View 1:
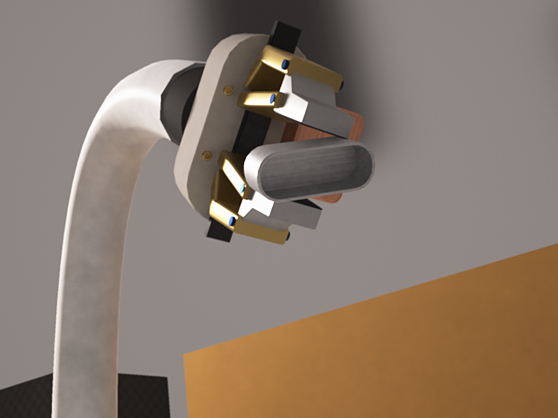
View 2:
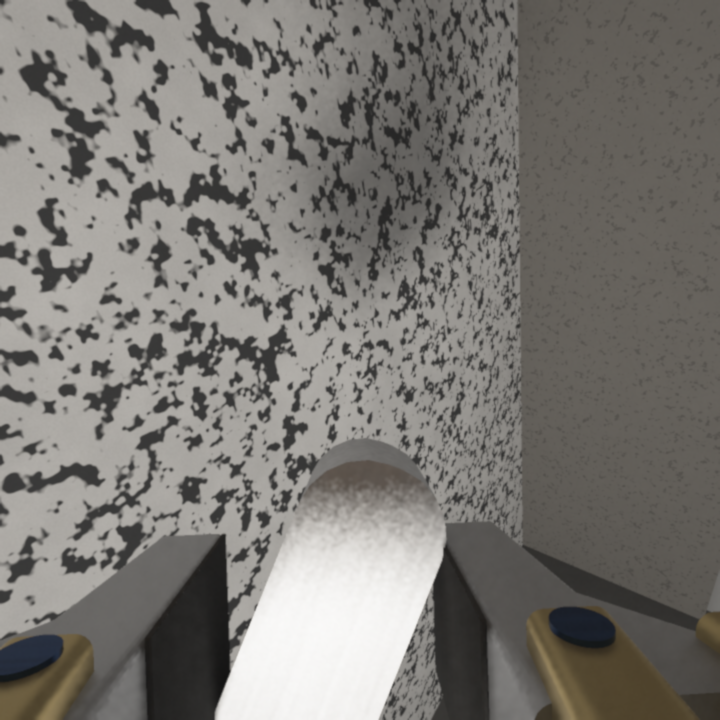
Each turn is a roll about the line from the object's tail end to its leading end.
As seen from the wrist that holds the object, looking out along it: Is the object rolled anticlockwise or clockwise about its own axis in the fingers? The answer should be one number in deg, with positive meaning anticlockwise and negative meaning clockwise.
-24

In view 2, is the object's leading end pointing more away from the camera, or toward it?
Away
